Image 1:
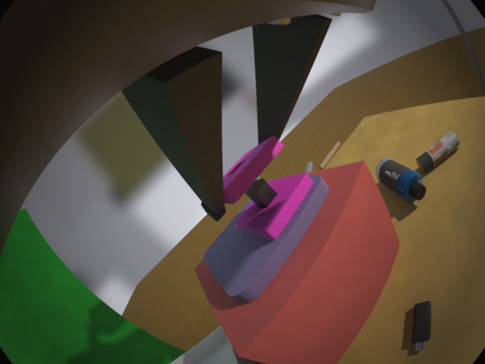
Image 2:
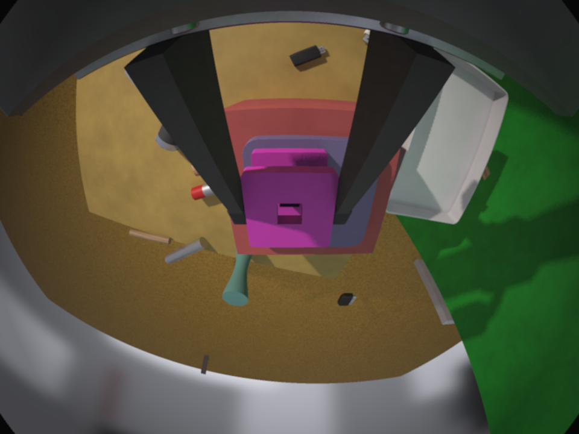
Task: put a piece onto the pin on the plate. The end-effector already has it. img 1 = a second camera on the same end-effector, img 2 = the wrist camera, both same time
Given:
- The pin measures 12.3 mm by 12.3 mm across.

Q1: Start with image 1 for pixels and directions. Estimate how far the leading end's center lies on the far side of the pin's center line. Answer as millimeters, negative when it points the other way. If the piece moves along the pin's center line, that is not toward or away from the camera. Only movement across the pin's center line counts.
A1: 0.0
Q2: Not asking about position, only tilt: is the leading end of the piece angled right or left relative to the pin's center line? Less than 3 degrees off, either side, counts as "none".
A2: none
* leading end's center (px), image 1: [245, 177]
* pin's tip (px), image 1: [253, 185]
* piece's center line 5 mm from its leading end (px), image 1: [240, 172]
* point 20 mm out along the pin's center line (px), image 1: [233, 164]
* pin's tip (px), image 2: [289, 198]
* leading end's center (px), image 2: [289, 205]
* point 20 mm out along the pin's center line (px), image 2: [289, 217]
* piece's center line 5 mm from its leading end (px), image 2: [289, 210]
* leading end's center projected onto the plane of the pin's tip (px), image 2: [289, 198]
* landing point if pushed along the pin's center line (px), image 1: [253, 185]
